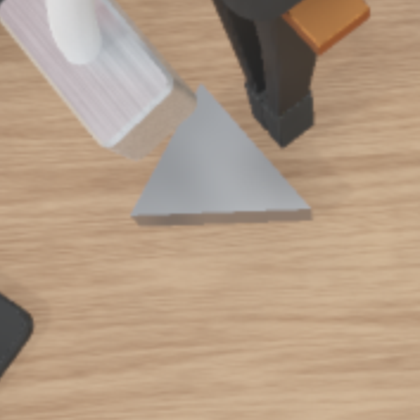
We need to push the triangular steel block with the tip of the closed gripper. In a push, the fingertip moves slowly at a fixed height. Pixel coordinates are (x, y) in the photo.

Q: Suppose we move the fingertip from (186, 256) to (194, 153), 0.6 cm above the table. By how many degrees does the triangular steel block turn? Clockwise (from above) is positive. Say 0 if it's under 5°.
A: 55
